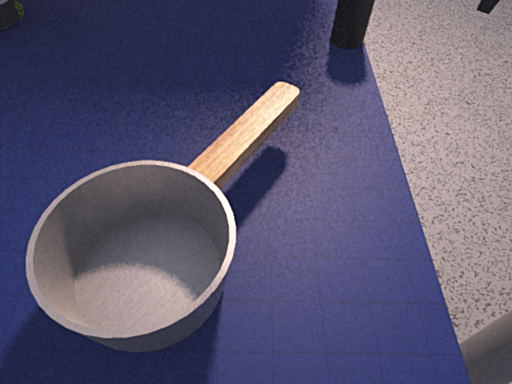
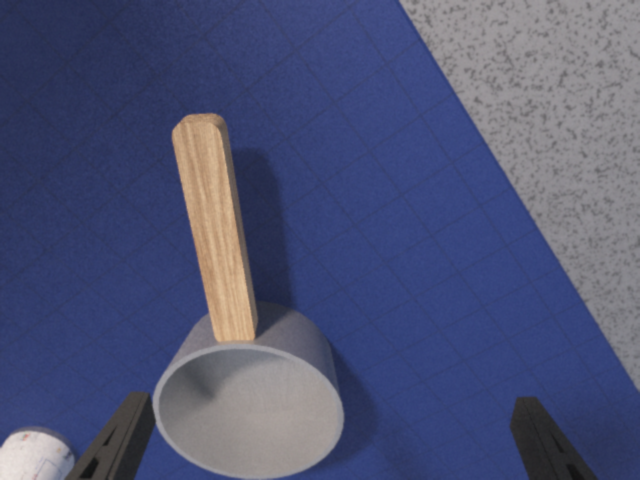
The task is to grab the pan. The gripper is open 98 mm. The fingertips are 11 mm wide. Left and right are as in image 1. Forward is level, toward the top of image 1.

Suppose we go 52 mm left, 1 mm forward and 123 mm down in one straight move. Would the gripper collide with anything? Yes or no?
No
